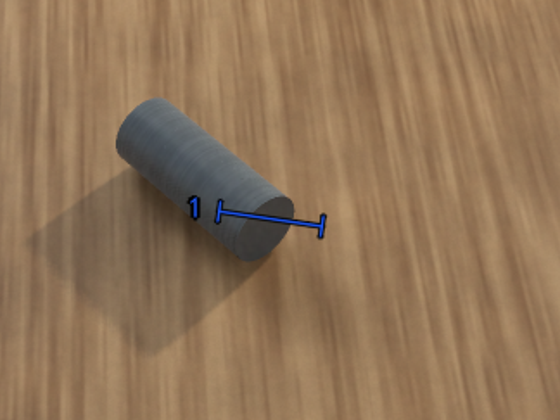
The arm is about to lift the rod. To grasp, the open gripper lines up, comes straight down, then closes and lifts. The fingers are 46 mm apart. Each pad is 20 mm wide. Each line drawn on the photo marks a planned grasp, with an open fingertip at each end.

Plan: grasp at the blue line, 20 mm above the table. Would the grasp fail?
Yes.
